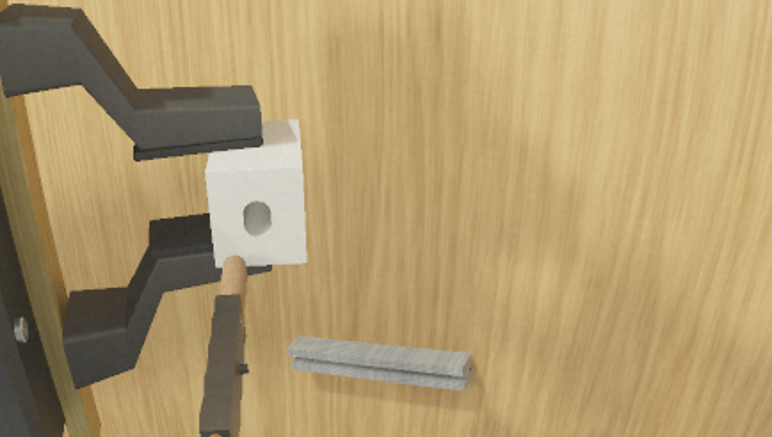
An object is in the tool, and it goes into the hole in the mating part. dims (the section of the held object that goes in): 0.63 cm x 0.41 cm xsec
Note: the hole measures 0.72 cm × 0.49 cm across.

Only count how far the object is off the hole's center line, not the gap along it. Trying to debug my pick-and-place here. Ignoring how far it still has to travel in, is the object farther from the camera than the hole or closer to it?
Farther
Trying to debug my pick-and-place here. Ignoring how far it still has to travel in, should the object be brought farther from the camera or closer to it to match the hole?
Closer
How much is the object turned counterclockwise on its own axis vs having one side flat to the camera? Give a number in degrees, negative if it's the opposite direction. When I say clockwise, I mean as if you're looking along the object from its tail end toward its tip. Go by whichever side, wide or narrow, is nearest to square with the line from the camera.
11.2
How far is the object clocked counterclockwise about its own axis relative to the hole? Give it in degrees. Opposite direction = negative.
1.4
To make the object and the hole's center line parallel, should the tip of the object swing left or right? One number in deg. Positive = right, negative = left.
0.0
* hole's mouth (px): [257, 219]
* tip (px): [235, 269]
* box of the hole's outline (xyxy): [243, 201, 271, 237]
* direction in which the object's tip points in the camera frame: [0.00, -0.50, 0.87]
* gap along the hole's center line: 3 mm
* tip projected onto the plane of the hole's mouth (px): [236, 262]
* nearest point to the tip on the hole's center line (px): [257, 226]
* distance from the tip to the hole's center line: 10 mm
